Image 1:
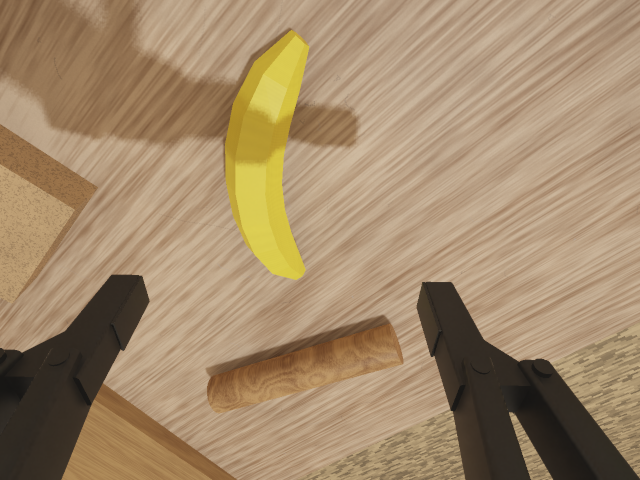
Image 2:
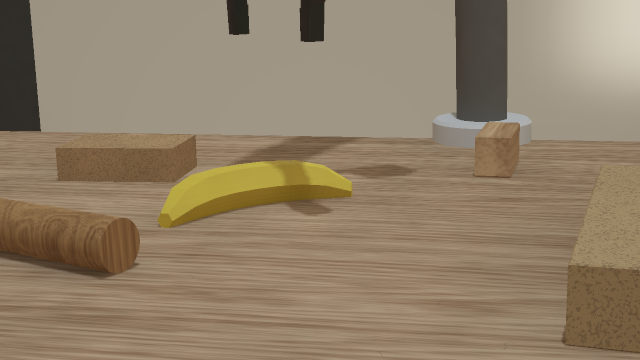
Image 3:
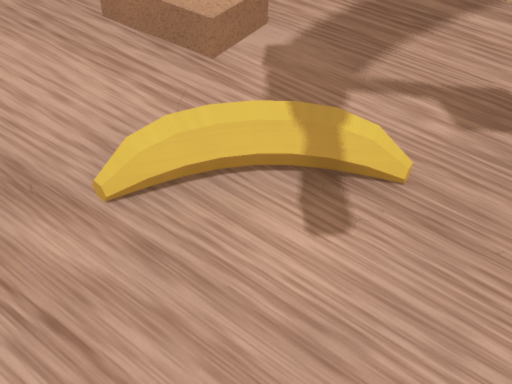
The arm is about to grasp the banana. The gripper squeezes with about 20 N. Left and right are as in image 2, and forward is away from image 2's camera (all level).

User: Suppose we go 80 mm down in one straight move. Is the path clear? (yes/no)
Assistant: yes
